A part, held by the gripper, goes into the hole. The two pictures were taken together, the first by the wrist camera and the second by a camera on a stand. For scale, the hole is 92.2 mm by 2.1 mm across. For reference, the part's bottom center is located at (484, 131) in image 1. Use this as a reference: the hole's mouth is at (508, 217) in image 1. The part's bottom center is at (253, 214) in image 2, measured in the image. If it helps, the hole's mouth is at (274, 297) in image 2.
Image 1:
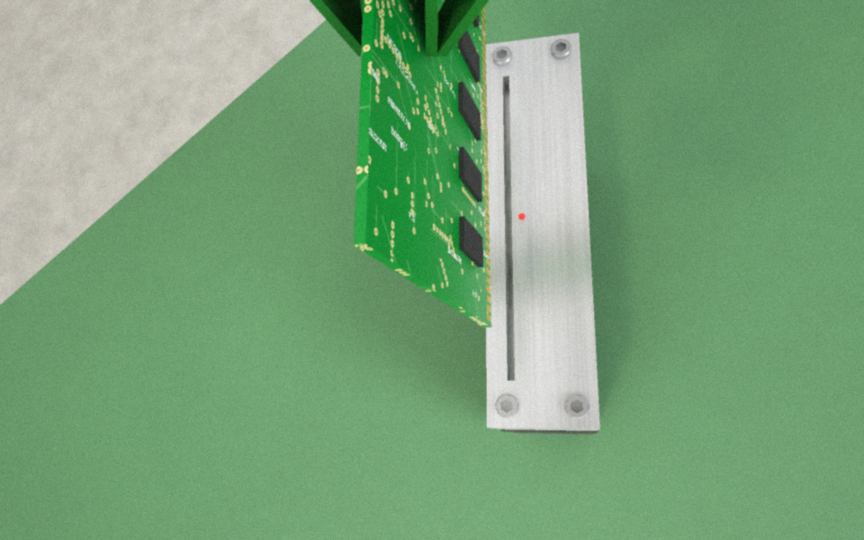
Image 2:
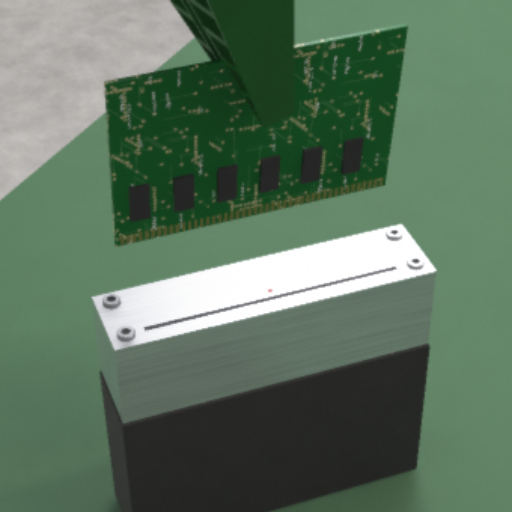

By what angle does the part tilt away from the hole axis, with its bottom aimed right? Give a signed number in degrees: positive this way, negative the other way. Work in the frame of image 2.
-3
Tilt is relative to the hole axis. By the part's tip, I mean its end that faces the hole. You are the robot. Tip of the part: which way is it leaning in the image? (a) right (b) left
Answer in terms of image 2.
b
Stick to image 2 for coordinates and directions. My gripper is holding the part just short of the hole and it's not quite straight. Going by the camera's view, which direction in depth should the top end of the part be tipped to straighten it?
Away from the camera
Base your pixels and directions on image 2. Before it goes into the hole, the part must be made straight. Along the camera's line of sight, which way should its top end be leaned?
Away from the camera
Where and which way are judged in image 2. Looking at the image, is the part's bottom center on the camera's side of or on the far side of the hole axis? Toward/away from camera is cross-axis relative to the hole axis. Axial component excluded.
camera's side
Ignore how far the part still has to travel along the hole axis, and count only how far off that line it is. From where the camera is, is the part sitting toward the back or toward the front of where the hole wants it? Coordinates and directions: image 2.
front
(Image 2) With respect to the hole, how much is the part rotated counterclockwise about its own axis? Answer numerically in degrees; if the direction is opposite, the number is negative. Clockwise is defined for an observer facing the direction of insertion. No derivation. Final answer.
1
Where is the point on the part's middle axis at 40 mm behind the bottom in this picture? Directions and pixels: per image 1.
(424, 26)
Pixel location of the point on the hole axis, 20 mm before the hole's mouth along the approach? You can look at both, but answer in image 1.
(499, 191)
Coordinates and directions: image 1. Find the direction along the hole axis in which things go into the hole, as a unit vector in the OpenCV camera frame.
[0.22, 0.26, 0.94]
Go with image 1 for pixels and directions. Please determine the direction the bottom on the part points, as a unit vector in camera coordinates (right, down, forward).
[0.34, 0.25, 0.91]
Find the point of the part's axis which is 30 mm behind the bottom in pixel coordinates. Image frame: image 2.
(257, 140)
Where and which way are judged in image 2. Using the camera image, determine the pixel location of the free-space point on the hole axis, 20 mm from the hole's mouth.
(274, 251)
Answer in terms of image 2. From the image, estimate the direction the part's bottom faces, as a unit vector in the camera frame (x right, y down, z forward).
[-0.05, 0.66, 0.75]
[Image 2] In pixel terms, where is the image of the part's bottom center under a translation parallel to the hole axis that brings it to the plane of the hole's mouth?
(255, 304)
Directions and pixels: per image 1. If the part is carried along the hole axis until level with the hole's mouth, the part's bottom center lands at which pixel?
(503, 193)
